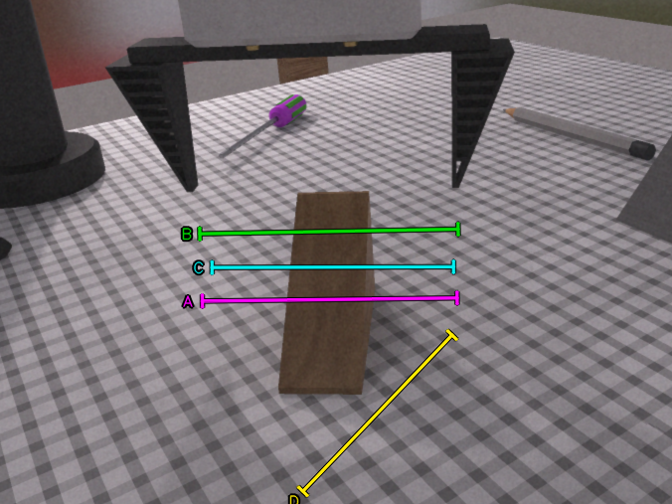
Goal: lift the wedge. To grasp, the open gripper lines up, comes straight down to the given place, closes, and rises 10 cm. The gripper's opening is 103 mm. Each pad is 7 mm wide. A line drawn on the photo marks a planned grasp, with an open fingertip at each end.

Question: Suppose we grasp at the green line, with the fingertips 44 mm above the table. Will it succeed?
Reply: No.
